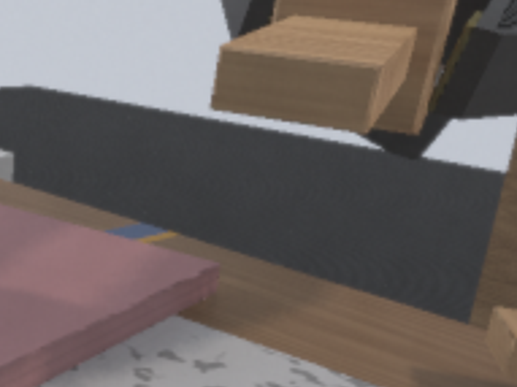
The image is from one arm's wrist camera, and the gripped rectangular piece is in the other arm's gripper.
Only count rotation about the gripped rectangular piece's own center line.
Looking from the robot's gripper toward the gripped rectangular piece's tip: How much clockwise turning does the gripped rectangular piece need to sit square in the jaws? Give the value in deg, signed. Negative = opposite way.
-10
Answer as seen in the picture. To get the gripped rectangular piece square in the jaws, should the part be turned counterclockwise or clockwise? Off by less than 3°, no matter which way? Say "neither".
clockwise
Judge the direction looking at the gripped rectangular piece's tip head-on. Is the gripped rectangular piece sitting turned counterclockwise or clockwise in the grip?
counterclockwise
